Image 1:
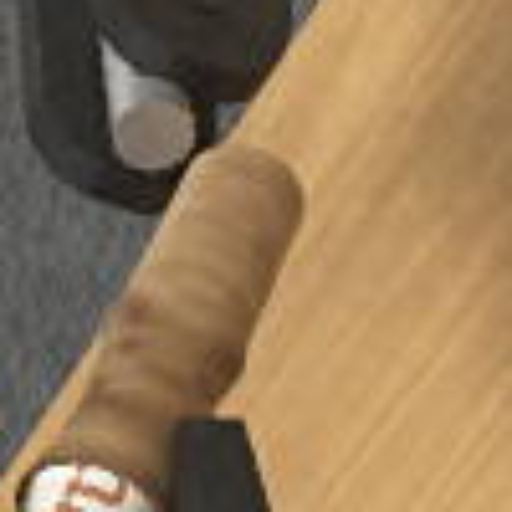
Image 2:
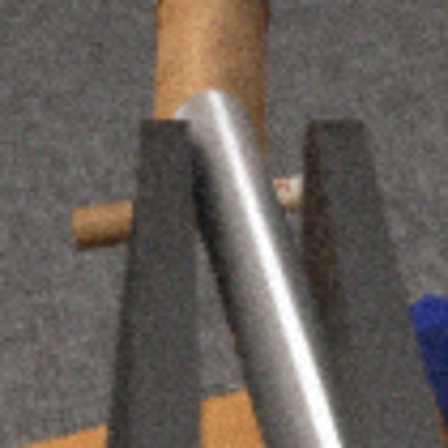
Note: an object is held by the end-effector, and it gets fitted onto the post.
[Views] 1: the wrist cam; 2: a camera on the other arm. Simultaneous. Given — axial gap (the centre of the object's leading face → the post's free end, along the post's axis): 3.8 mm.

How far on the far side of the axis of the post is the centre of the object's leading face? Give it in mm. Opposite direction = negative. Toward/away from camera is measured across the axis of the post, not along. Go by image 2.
10.1
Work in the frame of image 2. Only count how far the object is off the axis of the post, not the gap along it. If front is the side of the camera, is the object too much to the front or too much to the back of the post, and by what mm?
Too much to the back, 10.1 mm.
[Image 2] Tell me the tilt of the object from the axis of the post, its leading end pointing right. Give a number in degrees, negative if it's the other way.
-15.3
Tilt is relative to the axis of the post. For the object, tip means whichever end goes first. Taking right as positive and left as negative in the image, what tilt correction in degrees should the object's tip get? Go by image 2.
15.3°
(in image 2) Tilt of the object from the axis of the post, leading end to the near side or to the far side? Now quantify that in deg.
15.8 degrees to the far side
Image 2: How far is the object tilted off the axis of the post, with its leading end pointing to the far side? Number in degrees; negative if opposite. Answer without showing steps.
15.8
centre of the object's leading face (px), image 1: (244, 195)
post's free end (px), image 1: (153, 136)
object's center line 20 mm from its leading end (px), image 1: (188, 314)
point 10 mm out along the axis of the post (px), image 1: (161, 192)
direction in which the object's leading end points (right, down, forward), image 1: [0.35, -0.60, 0.72]
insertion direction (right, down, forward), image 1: [-0.02, -0.61, 0.79]
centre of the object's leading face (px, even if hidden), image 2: (208, 183)
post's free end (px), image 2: (210, 124)
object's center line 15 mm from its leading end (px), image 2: (211, 77)
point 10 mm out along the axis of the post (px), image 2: (193, 74)
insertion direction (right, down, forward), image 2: [0.19, 0.50, -0.85]
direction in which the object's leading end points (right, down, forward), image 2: [-0.01, 0.76, -0.65]
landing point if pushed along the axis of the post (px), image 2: (214, 203)
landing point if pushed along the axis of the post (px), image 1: (240, 174)
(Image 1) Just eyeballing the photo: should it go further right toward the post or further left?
It should go further left.
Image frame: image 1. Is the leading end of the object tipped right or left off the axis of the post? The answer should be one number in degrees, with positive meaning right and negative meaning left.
21.8
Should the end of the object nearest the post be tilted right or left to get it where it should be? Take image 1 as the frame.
left
